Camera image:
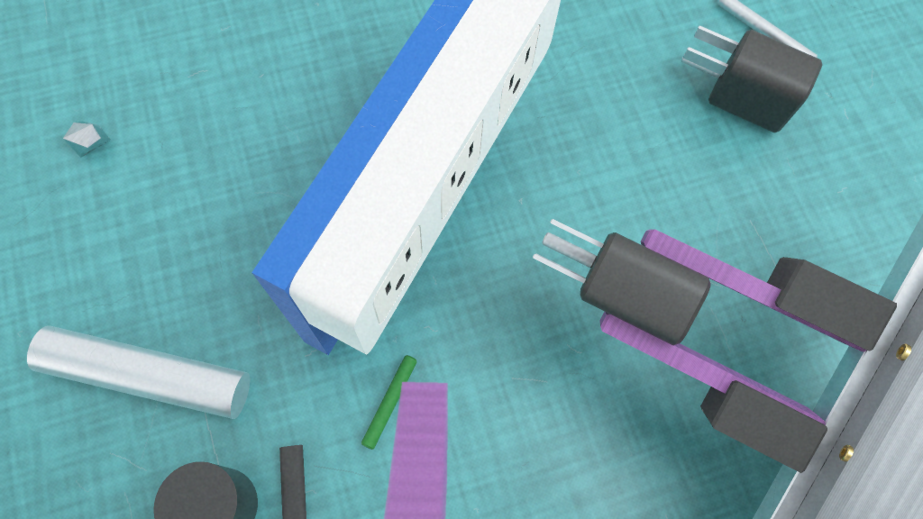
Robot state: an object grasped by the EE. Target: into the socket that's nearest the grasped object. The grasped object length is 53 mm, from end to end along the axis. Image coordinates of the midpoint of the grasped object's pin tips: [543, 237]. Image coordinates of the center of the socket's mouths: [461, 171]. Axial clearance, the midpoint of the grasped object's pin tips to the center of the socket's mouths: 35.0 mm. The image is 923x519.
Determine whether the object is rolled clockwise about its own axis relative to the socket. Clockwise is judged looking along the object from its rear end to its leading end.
no
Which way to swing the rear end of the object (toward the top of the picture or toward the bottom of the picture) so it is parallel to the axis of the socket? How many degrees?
0°
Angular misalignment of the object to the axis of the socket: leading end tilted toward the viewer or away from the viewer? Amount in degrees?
0°
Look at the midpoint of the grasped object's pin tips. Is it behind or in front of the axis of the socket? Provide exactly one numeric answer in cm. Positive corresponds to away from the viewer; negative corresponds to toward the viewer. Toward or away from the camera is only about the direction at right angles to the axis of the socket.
+0.02
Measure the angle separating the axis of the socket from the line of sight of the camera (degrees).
79°
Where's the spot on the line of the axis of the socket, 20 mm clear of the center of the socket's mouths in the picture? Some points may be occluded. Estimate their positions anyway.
[514, 197]
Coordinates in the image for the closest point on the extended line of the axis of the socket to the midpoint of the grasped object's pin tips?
[553, 216]
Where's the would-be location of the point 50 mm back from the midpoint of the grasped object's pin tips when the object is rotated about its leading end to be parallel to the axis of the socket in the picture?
[680, 306]
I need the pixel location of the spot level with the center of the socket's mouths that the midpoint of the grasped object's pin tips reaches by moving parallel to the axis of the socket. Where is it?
[451, 192]
